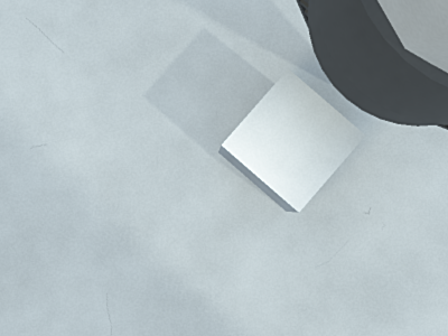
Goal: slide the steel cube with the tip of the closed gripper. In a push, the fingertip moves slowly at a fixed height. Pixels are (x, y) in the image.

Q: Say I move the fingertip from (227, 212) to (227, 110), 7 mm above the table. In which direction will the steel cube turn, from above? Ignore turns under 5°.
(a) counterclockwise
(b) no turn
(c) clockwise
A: c
